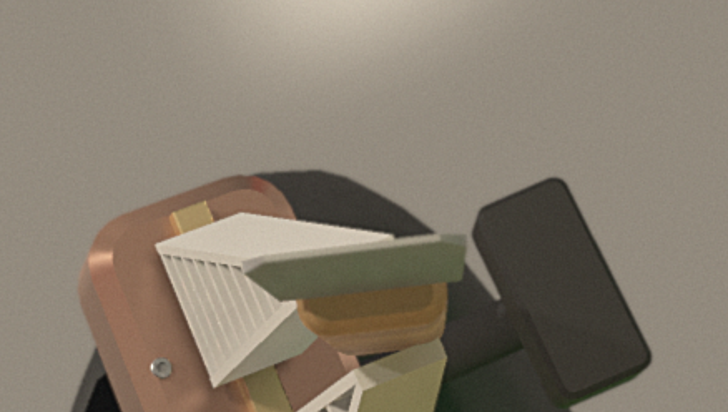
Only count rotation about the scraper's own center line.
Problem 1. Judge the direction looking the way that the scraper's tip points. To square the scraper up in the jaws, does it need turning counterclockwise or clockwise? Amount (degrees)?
Clockwise, 16.3°

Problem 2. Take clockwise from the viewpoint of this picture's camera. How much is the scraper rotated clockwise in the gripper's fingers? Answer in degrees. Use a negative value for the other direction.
16.3

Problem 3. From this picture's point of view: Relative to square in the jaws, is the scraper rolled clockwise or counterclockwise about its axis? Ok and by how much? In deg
Clockwise, 16.3°

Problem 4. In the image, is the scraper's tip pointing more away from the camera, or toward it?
Toward

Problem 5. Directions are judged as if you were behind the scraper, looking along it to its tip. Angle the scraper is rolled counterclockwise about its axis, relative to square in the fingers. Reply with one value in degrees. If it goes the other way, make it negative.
16.3
